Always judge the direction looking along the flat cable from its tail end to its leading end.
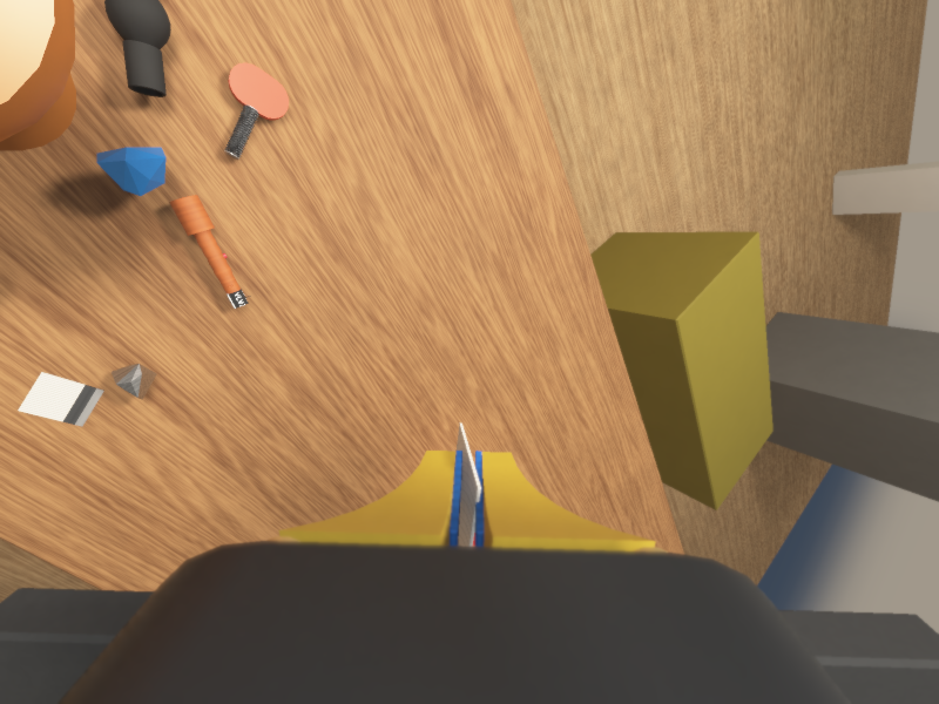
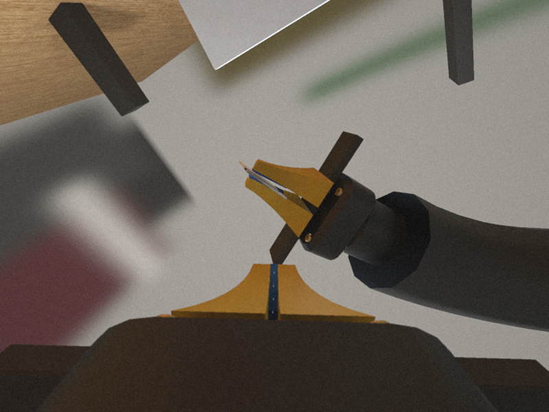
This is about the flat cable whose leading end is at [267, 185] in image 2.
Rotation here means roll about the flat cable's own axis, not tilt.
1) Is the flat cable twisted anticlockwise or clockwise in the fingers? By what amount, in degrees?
anticlockwise, 9°
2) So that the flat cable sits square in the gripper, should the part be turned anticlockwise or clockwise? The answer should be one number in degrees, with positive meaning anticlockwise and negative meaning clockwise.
-9
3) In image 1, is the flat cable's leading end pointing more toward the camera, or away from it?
away
